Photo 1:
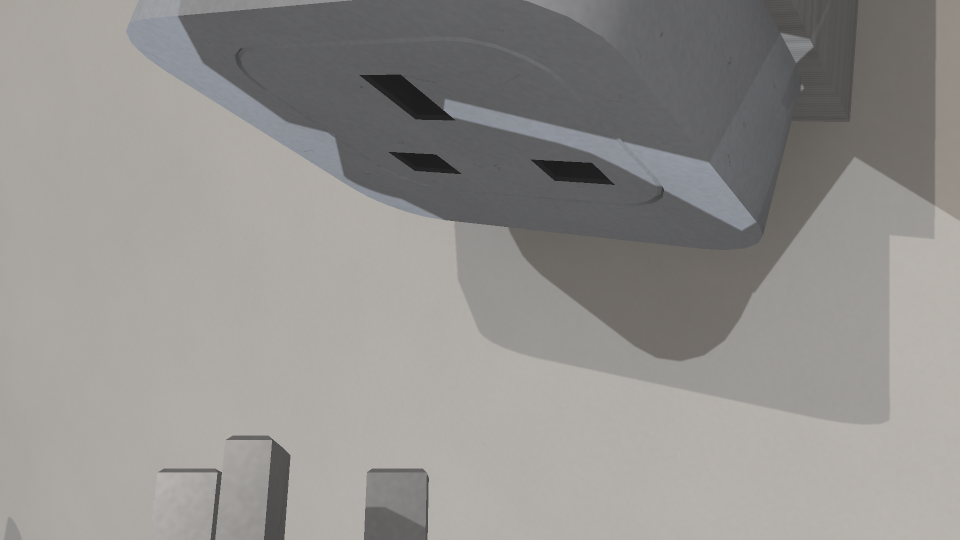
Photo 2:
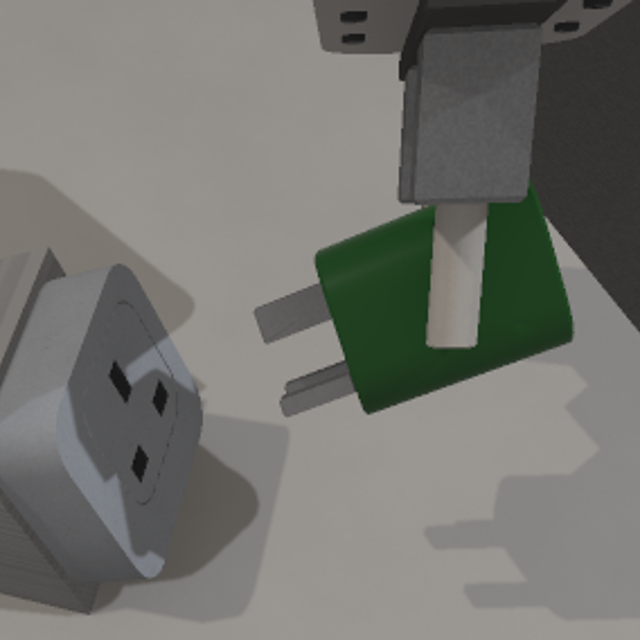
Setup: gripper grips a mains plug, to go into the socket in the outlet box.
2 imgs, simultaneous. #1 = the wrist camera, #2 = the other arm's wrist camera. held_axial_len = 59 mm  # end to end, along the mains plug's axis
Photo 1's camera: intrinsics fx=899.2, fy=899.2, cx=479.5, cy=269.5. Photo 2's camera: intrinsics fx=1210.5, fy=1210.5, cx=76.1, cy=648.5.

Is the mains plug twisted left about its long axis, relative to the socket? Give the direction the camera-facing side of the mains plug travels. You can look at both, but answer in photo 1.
No

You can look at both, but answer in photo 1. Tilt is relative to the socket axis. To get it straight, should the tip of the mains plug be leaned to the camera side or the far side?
Lean it 11.9° to the camera side.

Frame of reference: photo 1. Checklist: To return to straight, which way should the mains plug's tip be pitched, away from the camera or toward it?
The tip should be pitched 11.9° toward the camera.

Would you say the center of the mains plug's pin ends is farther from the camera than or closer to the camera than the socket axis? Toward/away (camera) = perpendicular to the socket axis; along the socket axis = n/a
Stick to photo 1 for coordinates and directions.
Closer

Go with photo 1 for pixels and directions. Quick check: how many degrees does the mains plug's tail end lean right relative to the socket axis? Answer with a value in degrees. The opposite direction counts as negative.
+15.1

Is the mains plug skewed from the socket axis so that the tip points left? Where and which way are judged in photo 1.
Yes
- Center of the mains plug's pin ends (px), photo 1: (277, 456)
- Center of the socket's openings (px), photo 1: (449, 131)
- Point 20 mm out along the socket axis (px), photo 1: (392, 300)
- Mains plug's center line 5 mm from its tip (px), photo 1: (273, 508)
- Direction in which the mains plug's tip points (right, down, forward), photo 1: [0.00, -0.93, 0.36]
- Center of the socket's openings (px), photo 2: (134, 403)
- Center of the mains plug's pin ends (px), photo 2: (270, 359)
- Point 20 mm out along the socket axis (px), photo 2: (208, 390)
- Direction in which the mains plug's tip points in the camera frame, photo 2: [-0.90, 0.29, 0.31]
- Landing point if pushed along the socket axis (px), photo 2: (120, 387)
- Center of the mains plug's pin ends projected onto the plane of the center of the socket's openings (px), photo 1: (401, 100)
